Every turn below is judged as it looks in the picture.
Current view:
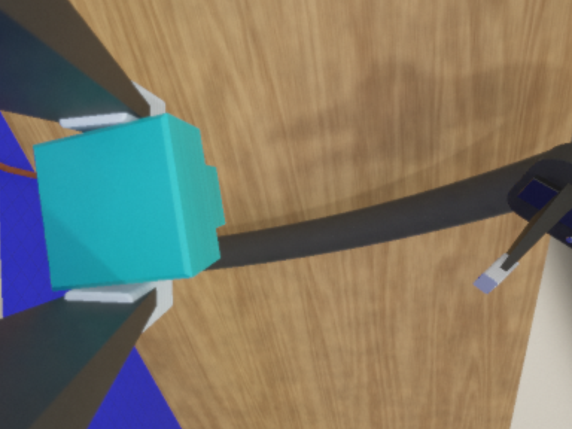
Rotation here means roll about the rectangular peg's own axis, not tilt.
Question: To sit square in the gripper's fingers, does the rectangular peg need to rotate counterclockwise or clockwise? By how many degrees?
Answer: Clockwise, 7.0°
